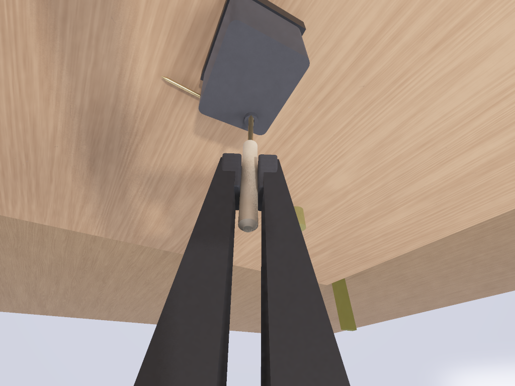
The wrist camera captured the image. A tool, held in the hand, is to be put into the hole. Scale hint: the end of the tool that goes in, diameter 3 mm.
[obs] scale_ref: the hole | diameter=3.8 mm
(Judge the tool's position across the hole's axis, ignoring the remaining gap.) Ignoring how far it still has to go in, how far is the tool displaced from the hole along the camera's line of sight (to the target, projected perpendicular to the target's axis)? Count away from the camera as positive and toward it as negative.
-6.6 mm

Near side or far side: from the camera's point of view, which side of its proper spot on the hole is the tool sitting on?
Near side

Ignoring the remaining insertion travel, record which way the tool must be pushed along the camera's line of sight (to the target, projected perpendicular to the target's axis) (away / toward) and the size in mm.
Away, 6.6 mm

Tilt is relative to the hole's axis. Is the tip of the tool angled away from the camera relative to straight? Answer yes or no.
yes
